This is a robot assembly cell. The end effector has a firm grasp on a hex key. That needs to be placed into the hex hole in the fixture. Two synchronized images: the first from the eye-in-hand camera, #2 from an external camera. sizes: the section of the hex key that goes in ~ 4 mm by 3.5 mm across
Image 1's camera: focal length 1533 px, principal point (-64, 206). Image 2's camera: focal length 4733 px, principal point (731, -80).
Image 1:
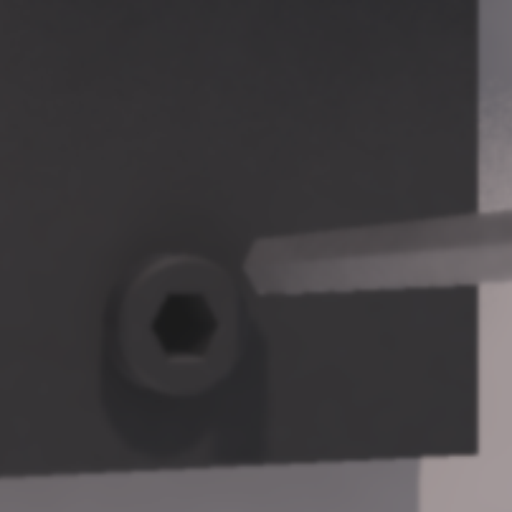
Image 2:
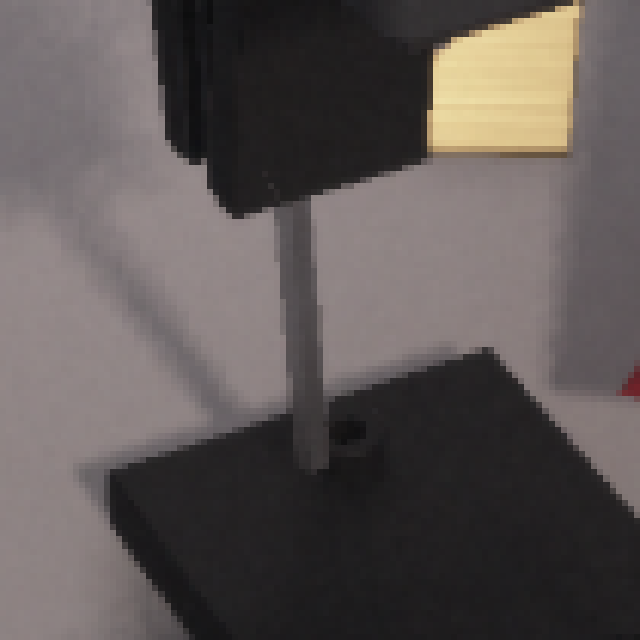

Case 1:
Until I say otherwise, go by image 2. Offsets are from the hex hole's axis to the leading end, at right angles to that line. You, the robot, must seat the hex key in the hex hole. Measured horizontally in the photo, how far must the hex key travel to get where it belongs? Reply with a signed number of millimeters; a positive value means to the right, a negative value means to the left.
+3.6 mm
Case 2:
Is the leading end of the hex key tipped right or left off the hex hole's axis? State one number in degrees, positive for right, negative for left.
1
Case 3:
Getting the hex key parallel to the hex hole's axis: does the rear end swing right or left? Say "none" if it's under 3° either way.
none
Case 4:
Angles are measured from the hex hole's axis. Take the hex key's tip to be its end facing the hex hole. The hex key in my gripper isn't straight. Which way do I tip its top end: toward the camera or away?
Away from the camera.
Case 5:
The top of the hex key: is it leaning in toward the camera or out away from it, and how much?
In toward the camera, 6 degrees
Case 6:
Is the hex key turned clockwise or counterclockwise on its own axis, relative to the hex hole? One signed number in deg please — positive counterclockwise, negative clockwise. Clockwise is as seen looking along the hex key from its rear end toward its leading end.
0
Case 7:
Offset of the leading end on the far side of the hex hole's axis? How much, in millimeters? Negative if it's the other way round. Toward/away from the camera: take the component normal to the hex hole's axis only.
-5.7
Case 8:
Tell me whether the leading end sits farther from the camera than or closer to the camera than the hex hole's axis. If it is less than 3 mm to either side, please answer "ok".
closer
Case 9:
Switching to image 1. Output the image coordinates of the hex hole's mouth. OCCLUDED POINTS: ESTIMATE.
(187, 326)
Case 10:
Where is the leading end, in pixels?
(268, 266)
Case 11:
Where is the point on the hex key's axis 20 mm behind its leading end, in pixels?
(465, 250)
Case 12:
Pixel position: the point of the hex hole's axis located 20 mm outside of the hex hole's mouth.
(348, 355)
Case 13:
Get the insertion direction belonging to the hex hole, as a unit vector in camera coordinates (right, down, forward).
[-0.26, 0.00, 0.97]
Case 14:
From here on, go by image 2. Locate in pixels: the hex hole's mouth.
(344, 429)
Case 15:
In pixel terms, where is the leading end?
(312, 461)
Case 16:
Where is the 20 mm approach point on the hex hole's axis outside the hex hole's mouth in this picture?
(337, 277)
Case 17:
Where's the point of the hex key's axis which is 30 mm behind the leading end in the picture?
(296, 247)
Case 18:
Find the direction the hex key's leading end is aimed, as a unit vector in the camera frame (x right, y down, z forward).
[0.00, 0.80, 0.60]
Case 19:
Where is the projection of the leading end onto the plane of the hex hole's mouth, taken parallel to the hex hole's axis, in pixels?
(312, 464)
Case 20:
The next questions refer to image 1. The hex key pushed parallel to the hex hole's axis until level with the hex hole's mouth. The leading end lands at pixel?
(266, 266)
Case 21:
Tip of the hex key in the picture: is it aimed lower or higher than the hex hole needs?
lower
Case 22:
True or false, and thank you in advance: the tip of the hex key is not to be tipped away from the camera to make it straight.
False
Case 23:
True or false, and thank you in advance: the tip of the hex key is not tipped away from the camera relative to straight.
True
